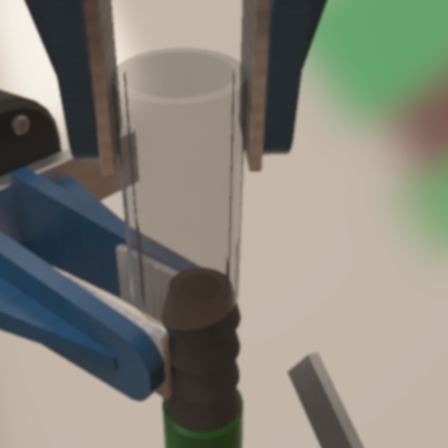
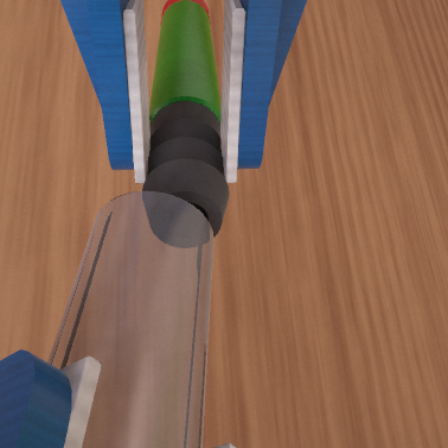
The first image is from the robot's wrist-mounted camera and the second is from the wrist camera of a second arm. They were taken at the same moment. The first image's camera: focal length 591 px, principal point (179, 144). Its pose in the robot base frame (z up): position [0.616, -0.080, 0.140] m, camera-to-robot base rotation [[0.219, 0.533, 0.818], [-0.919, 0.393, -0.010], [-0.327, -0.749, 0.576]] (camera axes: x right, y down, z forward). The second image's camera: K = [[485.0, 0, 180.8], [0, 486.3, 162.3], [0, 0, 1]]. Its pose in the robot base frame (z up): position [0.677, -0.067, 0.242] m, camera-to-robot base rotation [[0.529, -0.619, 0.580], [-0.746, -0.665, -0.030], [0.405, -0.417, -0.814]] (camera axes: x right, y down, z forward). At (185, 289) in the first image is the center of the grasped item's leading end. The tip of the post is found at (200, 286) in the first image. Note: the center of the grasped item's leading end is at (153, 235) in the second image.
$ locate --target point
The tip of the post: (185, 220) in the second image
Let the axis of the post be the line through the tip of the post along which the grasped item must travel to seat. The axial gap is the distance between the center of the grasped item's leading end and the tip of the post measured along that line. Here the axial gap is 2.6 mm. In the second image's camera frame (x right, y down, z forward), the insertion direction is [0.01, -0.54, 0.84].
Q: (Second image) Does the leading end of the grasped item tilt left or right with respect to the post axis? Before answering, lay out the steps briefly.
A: Leading end at (153, 235)
20 mm back along its center line: (129, 361)
If it were straight, that would be at (144, 353)
The difference has a component of 14.7 px left
At about 8.77 px/mm, that's 14.7 / 8.77 = 1.7 mm
Its rear end leans asin(1.7 / 20) = 5° that way, so its leading end points right
=> right

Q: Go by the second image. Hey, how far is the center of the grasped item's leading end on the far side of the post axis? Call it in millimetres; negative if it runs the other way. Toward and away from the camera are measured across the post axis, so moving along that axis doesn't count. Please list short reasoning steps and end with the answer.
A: The second image: leading end at (153, 235), post at (185, 220)
The first image: leading end at (185, 289), post at (200, 286)
Let g be the gap along the axis, d the offset away from the second image's camera, and s the offset to the right in the second image
s ≈ -4.7 mm
In the second image it looks 2.2 mm out along the axis: 0.63 g + 0.77 d + 0.04 s = 2.2
In the first image it looks -0.4 mm out along the axis: 0.79 g - 0.42 d + 0.44 s = -0.4
Solving: g = 2.6 mm, d = 1.0 mm
=> 1.0

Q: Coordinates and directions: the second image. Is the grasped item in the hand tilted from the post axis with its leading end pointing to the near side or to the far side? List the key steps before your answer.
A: Leading end at (153, 235)
20 mm back along its center line: (129, 361)
If it were straight, that would be at (144, 353)
The difference has a component of 9.8 px to the far side
At about 5.51 px/mm, that's 9.8 / 5.51 = 1.8 mm
Its rear end leans asin(1.8 / 20) = 5° that way, so its leading end points to the near side
=> near side
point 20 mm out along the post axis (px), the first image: (198, 184)
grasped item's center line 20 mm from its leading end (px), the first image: (182, 190)
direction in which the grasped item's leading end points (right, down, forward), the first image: [0.03, 0.86, 0.52]
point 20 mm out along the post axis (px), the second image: (185, 330)
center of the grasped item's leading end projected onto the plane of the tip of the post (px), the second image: (154, 224)
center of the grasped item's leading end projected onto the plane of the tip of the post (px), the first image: (185, 301)

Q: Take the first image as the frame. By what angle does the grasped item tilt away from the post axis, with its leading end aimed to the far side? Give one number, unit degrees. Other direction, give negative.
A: 7

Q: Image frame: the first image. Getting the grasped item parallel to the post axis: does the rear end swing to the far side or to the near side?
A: far side

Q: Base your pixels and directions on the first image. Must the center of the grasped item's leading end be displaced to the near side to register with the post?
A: no

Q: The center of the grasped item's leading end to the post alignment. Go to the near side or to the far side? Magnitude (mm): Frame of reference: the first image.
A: far side, 4.0 mm
